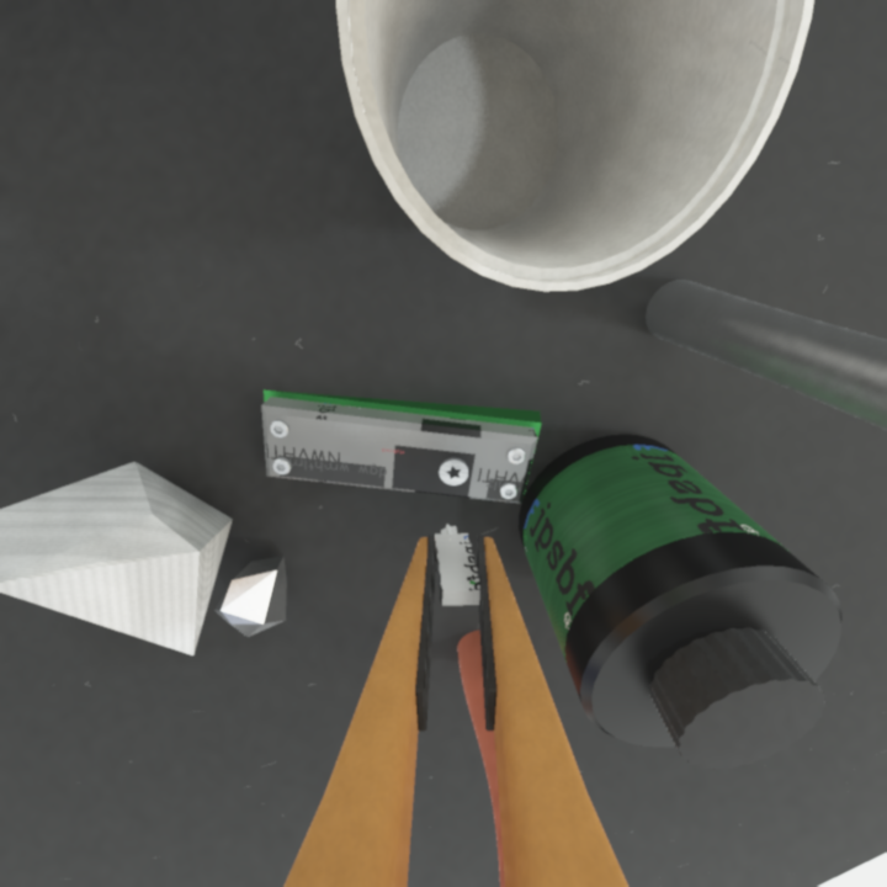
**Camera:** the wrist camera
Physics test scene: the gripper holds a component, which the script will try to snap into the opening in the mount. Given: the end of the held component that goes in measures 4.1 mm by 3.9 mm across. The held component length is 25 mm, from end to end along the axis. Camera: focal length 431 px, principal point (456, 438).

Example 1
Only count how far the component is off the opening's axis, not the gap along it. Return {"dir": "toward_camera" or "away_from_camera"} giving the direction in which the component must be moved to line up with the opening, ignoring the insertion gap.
{"dir": "toward_camera"}
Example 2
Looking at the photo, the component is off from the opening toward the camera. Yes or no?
No
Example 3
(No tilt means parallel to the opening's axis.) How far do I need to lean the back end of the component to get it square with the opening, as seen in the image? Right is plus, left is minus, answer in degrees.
-6.7°
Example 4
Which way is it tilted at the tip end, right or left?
left
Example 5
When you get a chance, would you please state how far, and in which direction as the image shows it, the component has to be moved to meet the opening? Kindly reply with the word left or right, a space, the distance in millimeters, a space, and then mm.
right 1.1 mm
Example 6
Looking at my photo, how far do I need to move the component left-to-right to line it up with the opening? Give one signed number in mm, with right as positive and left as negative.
+1.1 mm
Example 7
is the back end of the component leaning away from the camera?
no
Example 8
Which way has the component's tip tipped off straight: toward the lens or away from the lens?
Away from the lens, by 4.7°.
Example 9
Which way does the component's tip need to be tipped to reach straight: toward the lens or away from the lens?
Toward the lens, by 4.7°.
